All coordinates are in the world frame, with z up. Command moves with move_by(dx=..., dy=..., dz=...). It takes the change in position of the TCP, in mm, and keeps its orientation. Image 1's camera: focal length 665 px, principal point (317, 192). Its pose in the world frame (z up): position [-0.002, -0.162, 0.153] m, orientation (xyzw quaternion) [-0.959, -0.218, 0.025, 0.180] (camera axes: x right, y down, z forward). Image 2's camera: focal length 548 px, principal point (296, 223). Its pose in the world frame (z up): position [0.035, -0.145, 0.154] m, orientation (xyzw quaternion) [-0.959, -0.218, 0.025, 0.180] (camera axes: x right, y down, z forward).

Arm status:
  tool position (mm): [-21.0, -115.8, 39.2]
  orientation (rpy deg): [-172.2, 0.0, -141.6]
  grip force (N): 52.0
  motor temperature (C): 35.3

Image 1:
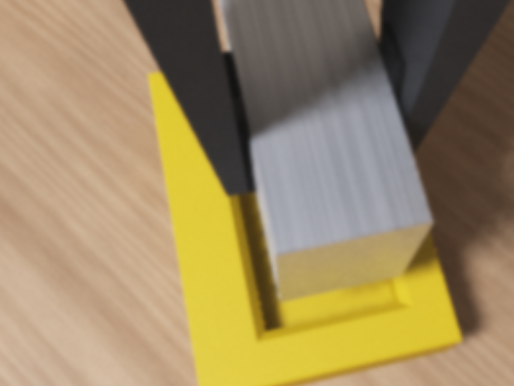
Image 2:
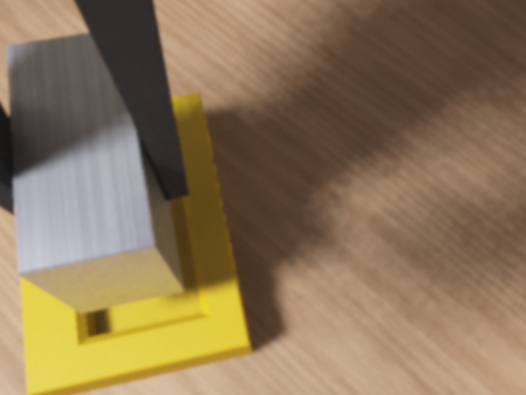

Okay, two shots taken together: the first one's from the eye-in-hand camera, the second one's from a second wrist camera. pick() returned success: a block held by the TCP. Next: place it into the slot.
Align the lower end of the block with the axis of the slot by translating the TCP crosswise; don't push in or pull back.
move_by(dx=-1.4, dy=0.0, dz=0.0)

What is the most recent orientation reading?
[-172.2, 0.0, -141.6]
